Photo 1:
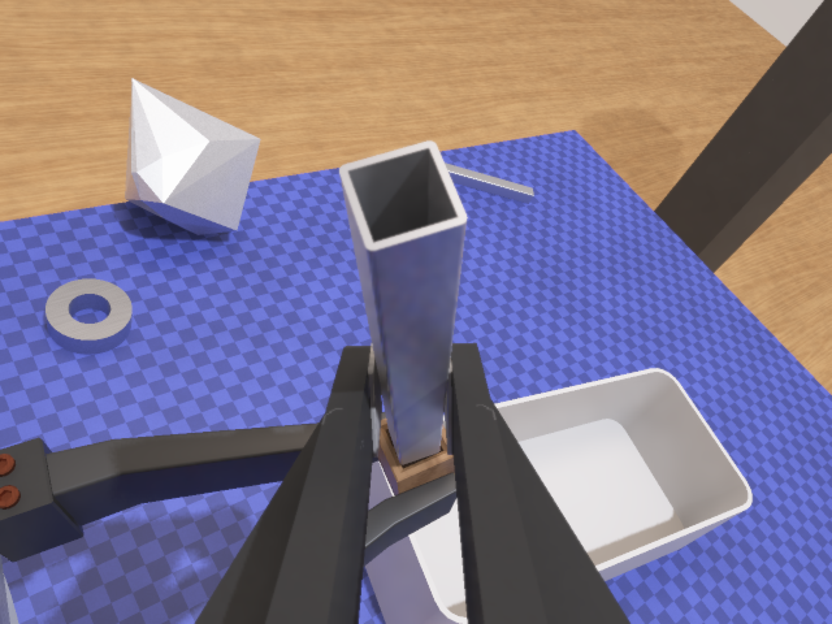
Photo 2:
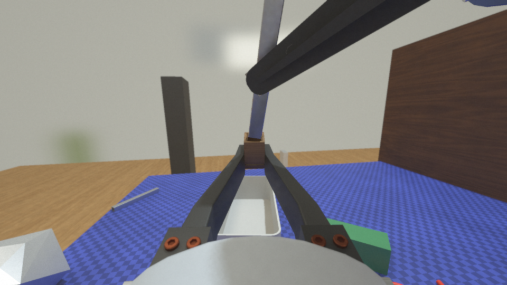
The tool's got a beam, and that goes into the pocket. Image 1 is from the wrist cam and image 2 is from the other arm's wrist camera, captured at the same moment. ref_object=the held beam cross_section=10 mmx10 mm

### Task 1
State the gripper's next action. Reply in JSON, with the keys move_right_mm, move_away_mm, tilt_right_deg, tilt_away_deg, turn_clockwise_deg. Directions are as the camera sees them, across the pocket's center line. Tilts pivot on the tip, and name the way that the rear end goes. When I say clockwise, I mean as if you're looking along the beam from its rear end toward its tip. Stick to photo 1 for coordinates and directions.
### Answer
{"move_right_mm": 0.1, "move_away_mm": 0.8, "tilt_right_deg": 0, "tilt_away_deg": 8, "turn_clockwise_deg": -6}
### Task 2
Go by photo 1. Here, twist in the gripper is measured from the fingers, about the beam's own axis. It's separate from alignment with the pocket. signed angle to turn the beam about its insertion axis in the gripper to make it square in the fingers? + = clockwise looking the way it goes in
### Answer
+18°
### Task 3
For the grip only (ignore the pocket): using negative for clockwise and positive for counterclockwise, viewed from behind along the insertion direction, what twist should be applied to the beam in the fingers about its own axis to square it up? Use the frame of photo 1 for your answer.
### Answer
-18°
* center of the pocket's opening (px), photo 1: [414, 438]
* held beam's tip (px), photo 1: [413, 438]
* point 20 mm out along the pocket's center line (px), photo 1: [412, 405]
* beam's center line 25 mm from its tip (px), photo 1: [412, 411]
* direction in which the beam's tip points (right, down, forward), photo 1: [0.00, 0.39, 0.92]
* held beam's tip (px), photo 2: [255, 134]
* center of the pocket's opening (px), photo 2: [254, 136]
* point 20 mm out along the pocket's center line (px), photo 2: [253, 112]
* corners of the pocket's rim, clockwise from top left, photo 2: [247, 133], [260, 133], [261, 140], [247, 140]
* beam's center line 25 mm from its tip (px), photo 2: [259, 104]
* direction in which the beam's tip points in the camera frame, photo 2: [-0.12, 0.80, 0.59]
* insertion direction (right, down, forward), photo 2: [0.02, 0.83, 0.56]
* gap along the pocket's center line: 2.2 mm
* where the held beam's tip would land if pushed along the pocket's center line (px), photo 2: [255, 137]
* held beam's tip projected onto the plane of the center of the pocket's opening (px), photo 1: [414, 442]
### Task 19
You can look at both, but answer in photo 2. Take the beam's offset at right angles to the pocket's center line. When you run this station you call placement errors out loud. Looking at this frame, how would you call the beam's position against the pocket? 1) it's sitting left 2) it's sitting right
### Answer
2
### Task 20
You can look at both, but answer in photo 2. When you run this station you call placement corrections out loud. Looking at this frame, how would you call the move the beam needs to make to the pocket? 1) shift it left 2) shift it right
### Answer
1
